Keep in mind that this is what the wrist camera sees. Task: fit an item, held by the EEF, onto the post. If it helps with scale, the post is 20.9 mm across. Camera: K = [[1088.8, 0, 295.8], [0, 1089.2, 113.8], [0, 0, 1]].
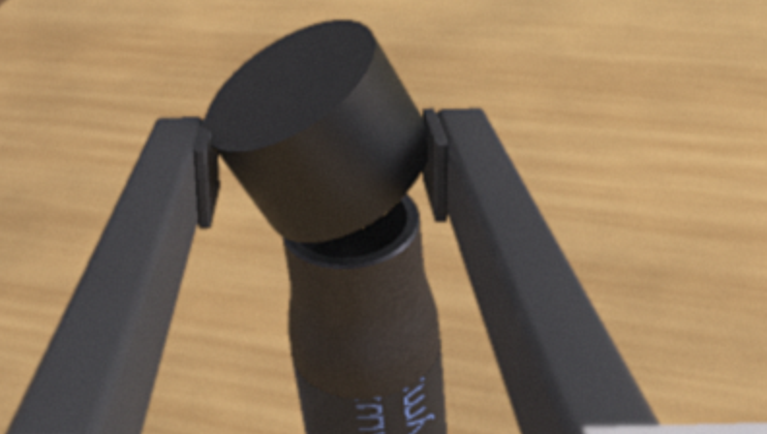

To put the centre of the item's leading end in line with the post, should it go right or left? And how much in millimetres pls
left, 0.5 mm

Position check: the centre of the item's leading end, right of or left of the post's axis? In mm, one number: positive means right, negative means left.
0.5

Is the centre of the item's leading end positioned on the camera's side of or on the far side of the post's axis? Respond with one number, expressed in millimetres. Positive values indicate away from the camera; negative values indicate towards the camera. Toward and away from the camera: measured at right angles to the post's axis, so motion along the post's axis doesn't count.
-1.1

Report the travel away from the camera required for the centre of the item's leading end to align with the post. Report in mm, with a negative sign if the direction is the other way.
1.1

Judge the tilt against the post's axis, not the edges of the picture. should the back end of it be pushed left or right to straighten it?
right

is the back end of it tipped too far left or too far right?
left
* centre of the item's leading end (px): [348, 174]
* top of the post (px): [349, 219]
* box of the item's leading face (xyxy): [268, 110, 432, 243]
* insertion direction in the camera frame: [0.12, 0.82, 0.55]
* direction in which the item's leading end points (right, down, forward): [0.49, 0.73, 0.48]
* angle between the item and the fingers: 74°
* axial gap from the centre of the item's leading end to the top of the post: 9.2 mm
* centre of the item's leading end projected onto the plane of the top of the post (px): [354, 223]
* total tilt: 22°
